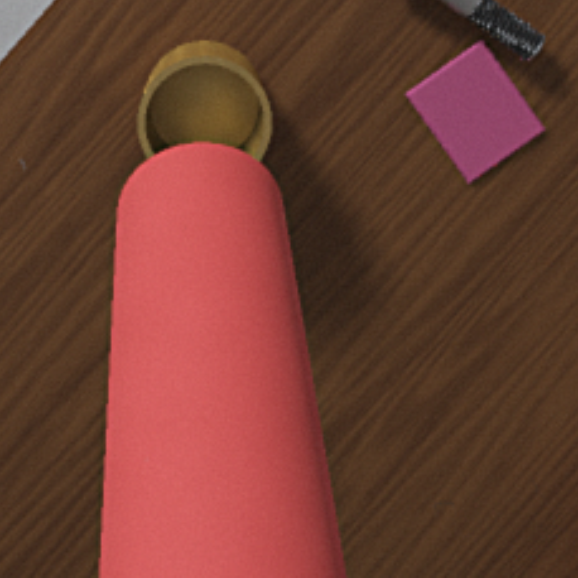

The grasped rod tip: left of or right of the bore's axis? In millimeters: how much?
left, 1 mm

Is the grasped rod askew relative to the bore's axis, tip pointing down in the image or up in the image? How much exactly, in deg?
up, 21°

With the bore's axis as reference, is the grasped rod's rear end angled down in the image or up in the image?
down

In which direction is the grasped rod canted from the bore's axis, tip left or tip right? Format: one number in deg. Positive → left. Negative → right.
2

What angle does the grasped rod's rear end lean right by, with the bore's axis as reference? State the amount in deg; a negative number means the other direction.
2

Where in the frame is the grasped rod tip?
[200, 214]

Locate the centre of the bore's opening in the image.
[204, 123]

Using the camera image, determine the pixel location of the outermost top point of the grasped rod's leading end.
[201, 142]

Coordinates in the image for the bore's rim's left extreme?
[144, 123]

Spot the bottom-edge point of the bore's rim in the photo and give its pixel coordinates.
[204, 182]

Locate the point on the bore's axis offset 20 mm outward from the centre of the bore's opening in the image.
[204, 139]

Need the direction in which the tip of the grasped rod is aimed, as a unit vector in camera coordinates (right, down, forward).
[-0.05, -0.40, 0.92]

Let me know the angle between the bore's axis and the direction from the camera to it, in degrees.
9°

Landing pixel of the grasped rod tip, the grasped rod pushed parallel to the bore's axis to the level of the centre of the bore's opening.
[201, 118]

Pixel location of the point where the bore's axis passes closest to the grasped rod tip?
[205, 221]
